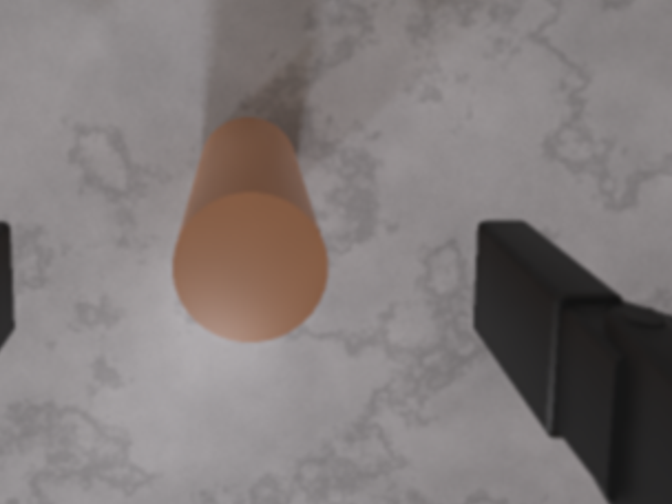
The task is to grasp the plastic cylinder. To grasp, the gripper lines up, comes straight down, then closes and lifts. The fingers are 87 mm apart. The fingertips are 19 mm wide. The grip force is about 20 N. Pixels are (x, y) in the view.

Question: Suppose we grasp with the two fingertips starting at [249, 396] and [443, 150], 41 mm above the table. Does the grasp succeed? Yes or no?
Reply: No
